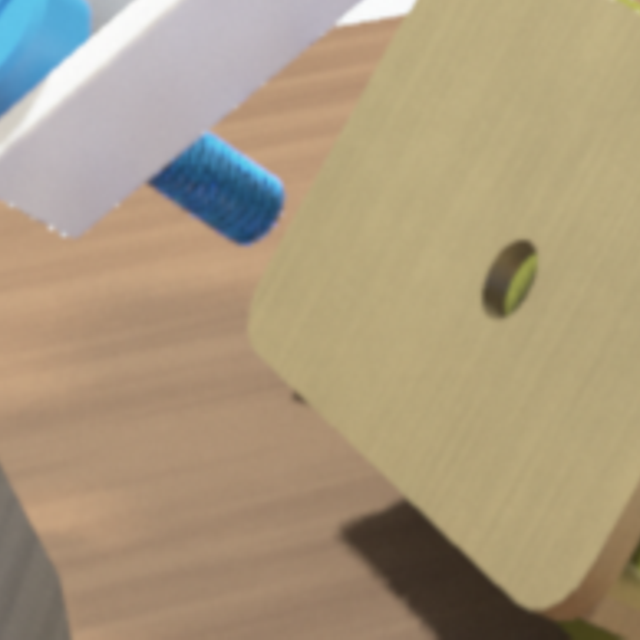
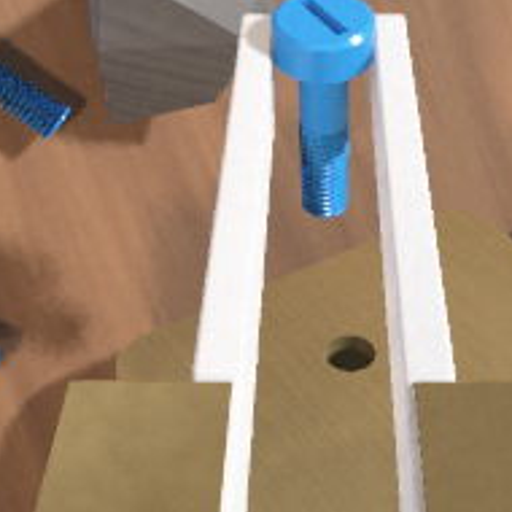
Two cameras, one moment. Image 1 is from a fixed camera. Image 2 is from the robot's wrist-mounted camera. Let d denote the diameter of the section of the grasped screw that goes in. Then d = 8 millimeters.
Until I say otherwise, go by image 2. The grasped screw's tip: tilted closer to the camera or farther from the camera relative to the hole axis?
farther
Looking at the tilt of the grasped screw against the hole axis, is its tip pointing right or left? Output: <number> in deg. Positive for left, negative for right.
-0.1
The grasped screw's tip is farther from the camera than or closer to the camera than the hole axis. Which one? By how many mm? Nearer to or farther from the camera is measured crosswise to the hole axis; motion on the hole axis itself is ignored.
farther, 3 mm
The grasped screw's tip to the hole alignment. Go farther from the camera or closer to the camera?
closer
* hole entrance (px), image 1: (509, 279)
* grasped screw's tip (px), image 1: (258, 213)
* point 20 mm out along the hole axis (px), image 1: (359, 206)
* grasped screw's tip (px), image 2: (324, 202)
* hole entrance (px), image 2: (350, 353)
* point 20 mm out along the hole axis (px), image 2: (351, 265)
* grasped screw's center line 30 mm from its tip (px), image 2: (323, 60)
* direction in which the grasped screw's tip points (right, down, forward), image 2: [0.01, 0.78, 0.62]
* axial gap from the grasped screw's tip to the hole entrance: 31 mm
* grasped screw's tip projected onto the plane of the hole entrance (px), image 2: (324, 342)
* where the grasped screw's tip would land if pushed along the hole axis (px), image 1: (496, 327)
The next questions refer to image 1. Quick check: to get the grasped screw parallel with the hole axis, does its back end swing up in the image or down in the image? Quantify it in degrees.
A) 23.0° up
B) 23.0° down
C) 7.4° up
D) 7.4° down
D
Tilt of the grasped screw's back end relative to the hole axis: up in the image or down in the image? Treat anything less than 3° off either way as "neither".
up
